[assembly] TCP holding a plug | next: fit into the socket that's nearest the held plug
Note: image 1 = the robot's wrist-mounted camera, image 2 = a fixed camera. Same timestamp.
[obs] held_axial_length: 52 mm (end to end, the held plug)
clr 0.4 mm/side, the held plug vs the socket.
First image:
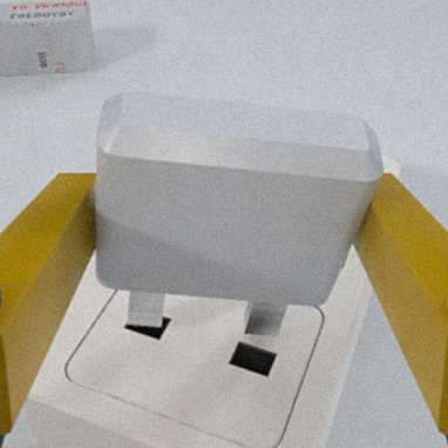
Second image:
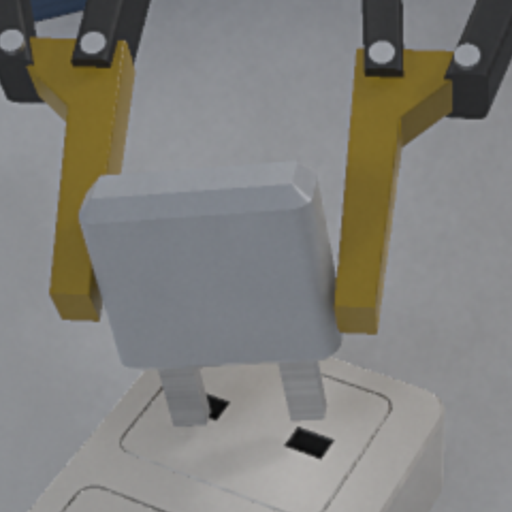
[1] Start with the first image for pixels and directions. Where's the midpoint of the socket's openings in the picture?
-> (199, 340)
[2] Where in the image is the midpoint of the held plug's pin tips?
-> (202, 322)
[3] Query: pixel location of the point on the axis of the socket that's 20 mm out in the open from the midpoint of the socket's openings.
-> (196, 269)
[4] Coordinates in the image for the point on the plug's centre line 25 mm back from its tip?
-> (220, 241)
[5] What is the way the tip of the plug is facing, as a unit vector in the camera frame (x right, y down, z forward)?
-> [-0.14, 0.70, 0.70]
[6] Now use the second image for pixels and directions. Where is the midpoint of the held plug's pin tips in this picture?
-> (250, 418)
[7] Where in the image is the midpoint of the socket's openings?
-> (256, 423)
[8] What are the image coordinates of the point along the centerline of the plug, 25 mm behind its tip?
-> (224, 309)
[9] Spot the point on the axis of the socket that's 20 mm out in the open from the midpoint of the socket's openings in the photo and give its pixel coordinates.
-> (250, 346)
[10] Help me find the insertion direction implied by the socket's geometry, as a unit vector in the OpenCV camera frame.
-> [0.03, 0.72, 0.70]
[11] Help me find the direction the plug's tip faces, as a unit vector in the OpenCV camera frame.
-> [0.15, 0.79, 0.59]
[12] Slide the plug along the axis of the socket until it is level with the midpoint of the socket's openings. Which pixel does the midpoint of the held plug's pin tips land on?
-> (251, 430)
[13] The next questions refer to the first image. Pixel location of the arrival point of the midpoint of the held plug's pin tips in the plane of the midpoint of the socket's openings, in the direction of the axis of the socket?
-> (203, 333)
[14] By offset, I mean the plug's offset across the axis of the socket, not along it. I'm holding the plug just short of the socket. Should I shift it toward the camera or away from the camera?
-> I should shift it toward the camera.
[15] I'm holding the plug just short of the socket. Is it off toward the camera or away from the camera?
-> It's off away from the camera.
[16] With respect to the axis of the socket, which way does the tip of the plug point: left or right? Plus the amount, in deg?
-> left, 8°
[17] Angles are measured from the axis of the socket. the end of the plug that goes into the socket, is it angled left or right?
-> left
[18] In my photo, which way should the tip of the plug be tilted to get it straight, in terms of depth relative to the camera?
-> Toward the camera
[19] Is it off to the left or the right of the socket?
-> right
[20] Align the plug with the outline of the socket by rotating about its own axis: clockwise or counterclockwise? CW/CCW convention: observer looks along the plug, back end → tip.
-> clockwise
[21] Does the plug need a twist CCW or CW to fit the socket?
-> It needs a 22° twist CW.
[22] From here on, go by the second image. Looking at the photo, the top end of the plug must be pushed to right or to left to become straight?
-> right
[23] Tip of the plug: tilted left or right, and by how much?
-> Right by 7°
